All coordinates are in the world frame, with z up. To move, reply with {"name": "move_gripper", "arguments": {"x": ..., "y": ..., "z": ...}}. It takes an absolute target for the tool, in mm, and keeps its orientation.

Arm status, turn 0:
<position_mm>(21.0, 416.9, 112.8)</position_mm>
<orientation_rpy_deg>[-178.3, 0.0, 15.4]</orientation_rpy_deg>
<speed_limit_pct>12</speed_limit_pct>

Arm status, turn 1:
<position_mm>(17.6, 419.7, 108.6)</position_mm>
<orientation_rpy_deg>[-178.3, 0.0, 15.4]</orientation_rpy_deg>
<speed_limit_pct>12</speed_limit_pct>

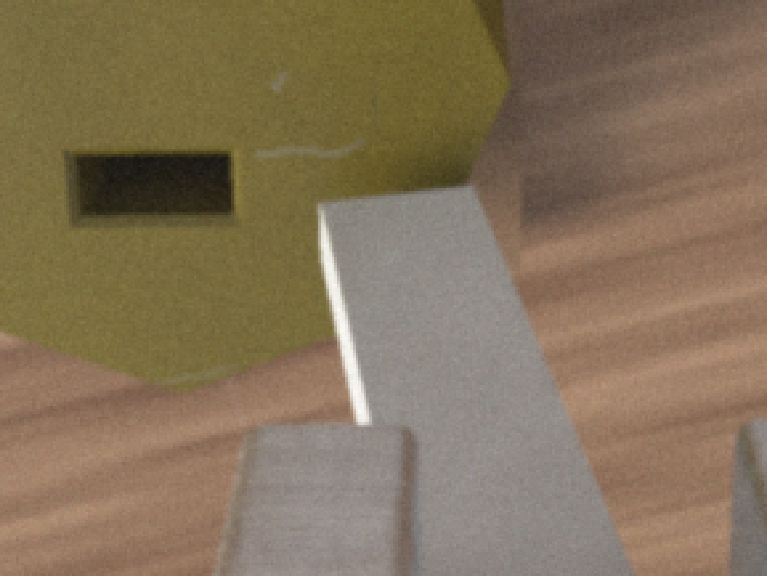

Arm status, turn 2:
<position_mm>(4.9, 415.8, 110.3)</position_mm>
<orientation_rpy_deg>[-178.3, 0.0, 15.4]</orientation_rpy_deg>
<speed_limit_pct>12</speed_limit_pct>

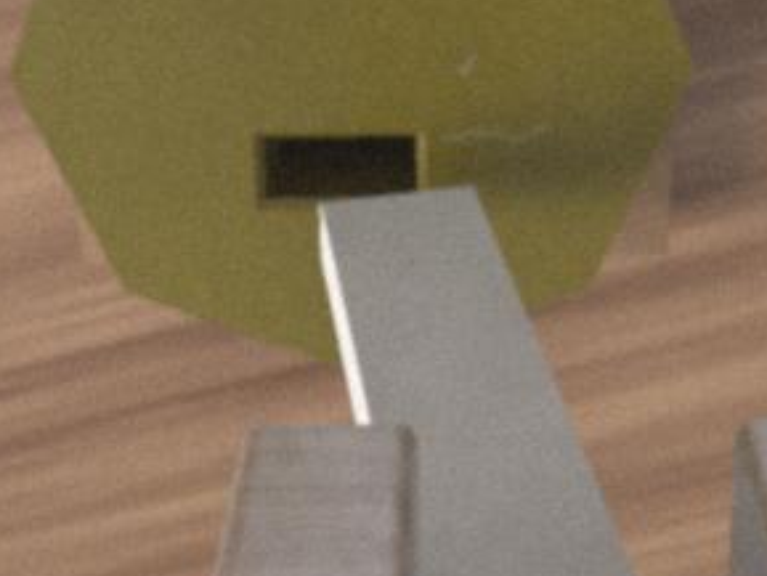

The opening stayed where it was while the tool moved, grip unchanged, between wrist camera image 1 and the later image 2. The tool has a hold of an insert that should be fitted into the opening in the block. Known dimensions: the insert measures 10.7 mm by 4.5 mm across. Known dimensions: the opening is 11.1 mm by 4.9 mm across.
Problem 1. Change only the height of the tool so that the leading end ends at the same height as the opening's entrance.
{"name": "move_gripper", "arguments": {"x": 4.9, "y": 415.8, "z": 105.9}}
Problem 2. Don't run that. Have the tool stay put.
{"name": "move_gripper", "arguments": {"x": 4.9, "y": 415.8, "z": 110.3}}
